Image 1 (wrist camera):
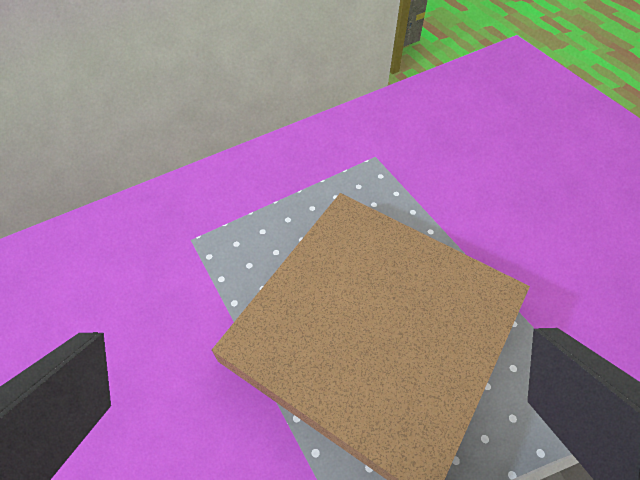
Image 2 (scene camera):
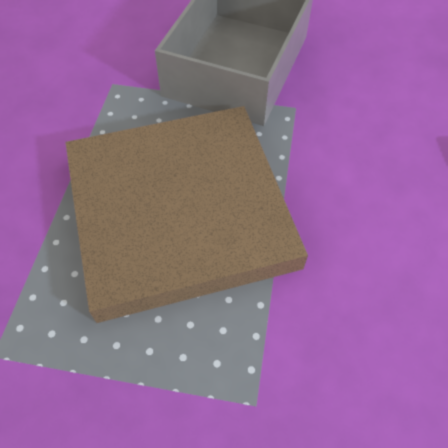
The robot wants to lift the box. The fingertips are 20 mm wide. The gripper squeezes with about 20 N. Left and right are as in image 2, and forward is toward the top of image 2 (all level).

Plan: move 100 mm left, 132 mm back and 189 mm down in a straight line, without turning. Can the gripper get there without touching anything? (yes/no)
yes
